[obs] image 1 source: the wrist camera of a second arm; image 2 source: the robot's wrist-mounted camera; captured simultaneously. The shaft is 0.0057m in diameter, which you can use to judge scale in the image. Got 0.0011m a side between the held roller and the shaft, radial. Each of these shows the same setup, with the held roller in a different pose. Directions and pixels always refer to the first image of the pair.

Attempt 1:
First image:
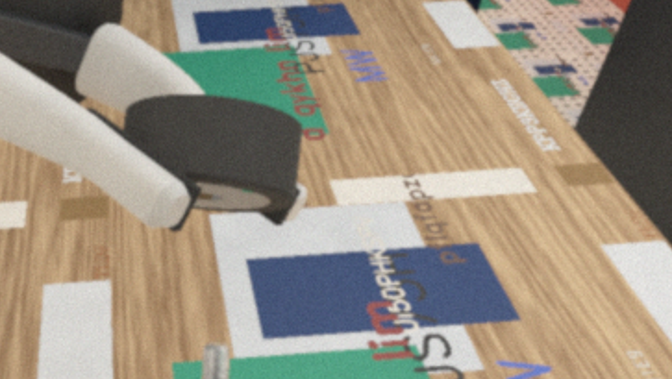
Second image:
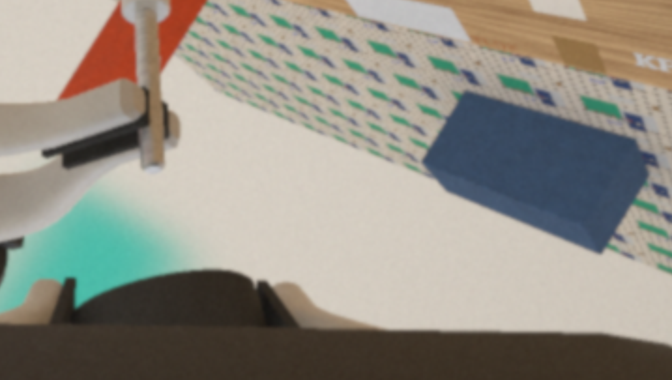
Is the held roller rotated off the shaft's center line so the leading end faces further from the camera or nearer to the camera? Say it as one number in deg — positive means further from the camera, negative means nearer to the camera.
-8

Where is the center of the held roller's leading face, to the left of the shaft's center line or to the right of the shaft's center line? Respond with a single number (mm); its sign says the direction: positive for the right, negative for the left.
-3.7
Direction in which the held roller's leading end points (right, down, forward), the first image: [-0.11, 0.99, -0.06]

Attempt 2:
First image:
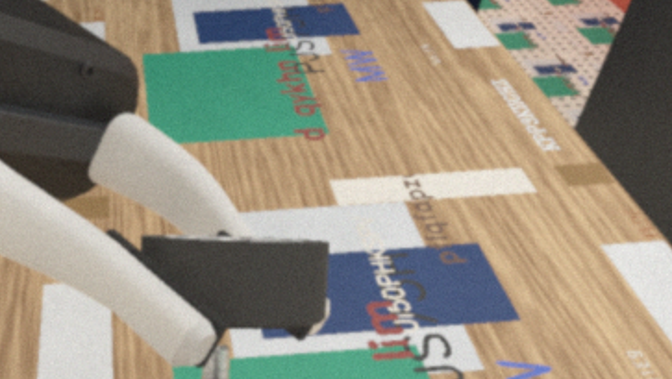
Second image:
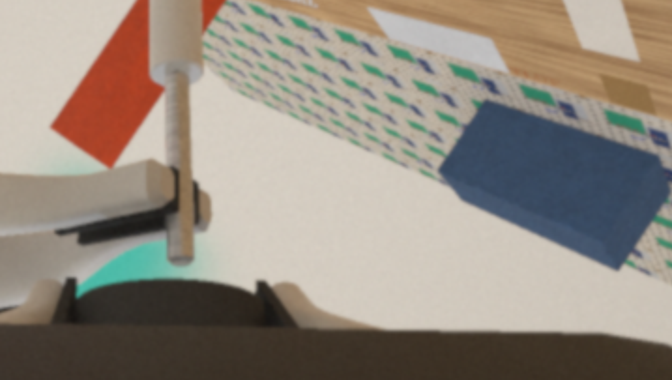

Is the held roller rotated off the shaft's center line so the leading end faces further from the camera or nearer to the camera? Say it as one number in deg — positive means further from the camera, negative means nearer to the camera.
0

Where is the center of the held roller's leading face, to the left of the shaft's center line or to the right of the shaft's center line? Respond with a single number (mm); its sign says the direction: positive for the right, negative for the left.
2.8
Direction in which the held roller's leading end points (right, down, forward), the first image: [-0.03, 1.00, 0.08]

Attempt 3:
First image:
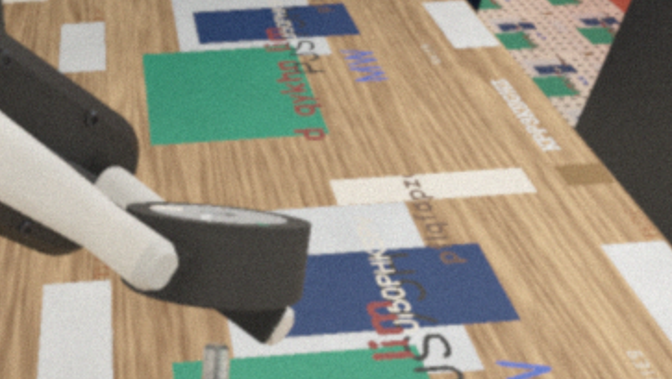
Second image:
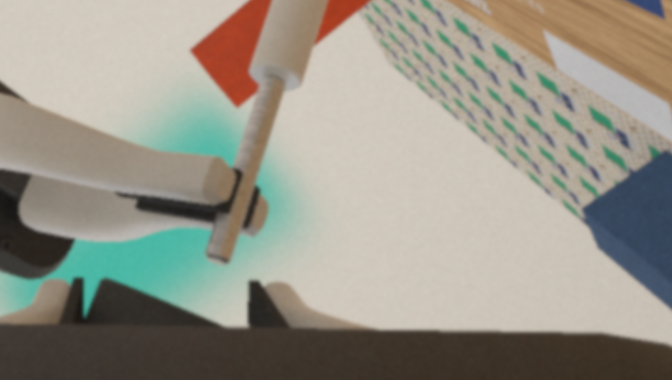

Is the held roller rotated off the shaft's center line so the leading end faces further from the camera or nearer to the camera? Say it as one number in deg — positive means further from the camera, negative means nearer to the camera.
6

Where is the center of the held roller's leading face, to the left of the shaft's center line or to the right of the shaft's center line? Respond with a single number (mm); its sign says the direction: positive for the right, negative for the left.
-1.8
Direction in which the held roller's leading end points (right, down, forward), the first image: [-0.09, 0.98, 0.20]
